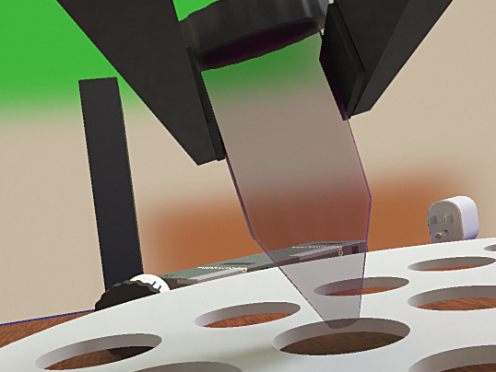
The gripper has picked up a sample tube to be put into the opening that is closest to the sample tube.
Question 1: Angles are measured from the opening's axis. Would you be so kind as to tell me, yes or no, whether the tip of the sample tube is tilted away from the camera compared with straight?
Yes
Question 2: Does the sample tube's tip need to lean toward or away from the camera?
It needs to lean toward the camera.
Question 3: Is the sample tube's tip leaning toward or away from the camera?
It's leaning away from the camera.
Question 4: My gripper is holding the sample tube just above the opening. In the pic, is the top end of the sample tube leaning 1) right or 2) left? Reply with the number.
2
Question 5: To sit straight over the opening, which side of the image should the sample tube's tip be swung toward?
Left
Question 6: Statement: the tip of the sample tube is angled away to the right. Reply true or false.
true
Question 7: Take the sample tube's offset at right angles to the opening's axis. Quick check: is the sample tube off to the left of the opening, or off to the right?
It's off to the right.
